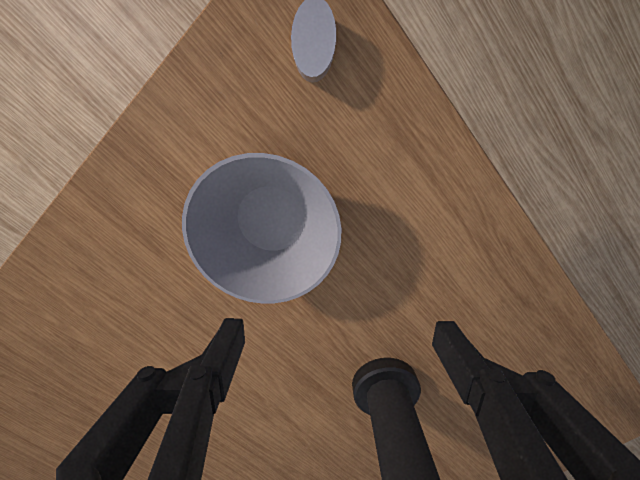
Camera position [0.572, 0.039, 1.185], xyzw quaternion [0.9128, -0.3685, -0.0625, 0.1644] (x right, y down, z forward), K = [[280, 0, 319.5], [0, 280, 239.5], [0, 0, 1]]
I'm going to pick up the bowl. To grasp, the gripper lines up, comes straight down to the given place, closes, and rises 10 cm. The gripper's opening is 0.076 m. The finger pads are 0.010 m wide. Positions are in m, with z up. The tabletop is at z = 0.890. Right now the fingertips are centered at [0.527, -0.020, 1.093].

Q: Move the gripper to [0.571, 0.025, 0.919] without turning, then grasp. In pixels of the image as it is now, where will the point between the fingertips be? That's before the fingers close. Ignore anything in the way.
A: [327, 149]

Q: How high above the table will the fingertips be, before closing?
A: 0.029 m

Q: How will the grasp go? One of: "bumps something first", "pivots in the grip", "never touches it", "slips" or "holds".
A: bumps something first

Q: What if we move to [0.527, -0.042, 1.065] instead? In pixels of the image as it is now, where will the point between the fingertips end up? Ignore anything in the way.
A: [364, 322]

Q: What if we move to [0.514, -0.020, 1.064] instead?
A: [316, 310]

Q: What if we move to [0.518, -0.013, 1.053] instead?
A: [312, 285]

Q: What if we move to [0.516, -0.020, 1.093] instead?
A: [319, 347]
